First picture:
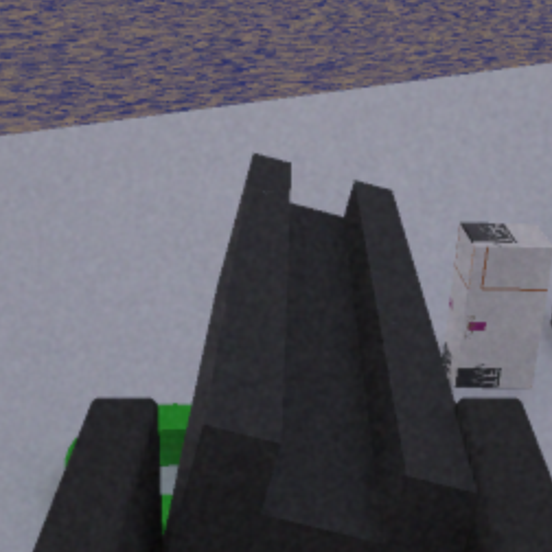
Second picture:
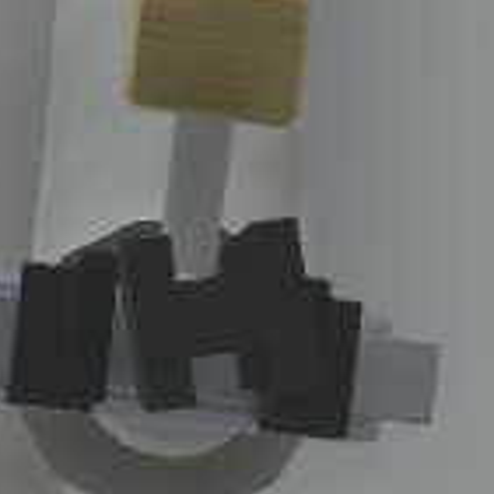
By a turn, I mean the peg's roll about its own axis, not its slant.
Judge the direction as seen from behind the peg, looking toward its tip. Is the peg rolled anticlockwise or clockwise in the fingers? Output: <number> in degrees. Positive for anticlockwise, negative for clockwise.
-16
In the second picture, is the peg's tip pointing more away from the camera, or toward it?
Toward
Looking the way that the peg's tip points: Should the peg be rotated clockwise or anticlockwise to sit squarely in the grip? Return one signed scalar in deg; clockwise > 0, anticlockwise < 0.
-16
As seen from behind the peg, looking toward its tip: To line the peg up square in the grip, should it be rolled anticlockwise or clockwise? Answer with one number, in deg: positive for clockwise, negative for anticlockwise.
-16
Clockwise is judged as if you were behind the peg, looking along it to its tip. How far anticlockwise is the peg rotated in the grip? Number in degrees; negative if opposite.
-16
